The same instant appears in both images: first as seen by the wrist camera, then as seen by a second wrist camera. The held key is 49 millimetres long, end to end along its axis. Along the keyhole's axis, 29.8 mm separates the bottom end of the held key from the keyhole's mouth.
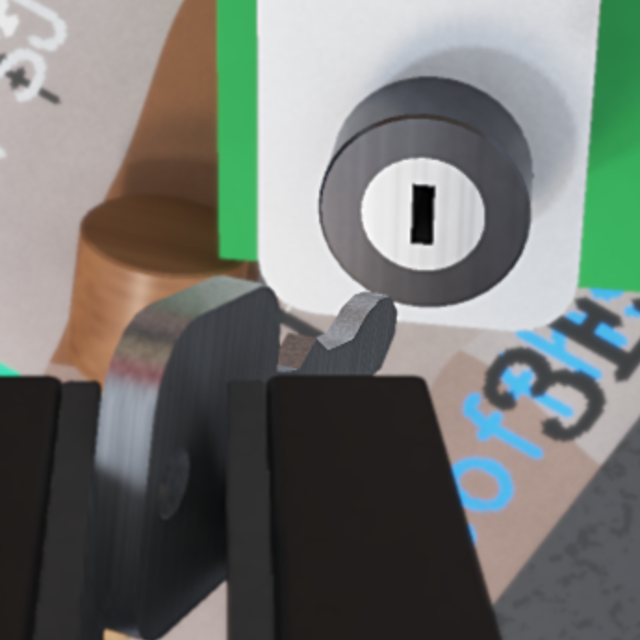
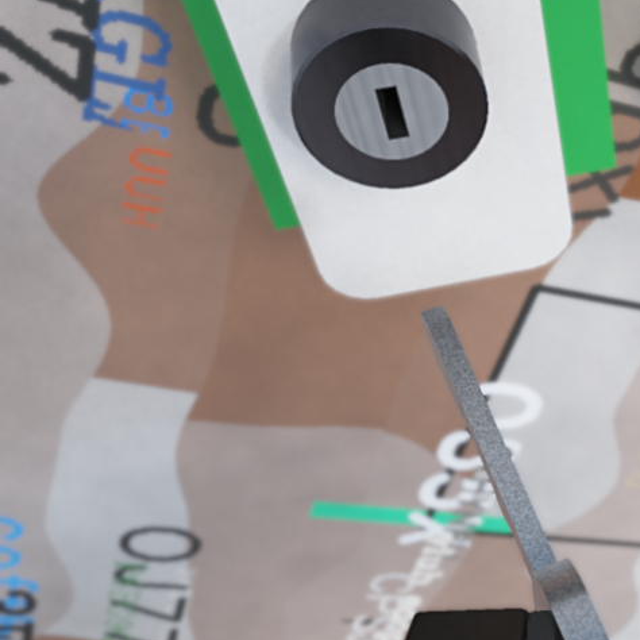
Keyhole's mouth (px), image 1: (422, 214)
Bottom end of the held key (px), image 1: (384, 319)
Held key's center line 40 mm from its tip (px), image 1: (187, 450)
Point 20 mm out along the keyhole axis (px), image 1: (405, 306)
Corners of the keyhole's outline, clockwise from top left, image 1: (412, 183), (436, 185), (433, 245), (409, 243)
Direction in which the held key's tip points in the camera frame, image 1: [0.40, -0.05, 0.92]
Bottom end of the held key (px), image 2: (431, 314)
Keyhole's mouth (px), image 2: (392, 113)
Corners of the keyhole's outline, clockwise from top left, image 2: (374, 88), (396, 85), (409, 136), (388, 140)
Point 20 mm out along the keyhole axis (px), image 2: (405, 223)
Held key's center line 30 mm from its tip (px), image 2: (548, 583)
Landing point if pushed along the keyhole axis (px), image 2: (409, 139)
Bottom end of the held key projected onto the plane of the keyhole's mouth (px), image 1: (413, 179)
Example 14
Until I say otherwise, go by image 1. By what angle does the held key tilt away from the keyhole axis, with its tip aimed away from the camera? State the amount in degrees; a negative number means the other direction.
+14.2
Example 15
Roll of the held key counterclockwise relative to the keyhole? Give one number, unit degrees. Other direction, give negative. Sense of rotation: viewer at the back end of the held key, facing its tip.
-2.1
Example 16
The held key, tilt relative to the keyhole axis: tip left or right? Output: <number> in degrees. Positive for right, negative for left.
+14.1
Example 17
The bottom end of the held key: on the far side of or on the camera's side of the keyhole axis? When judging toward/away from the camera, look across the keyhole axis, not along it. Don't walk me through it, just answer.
Camera's side
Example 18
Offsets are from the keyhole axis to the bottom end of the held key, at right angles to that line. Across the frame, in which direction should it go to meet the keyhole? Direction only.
right
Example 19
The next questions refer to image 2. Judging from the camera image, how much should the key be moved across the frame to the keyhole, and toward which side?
1.5 mm toward the left
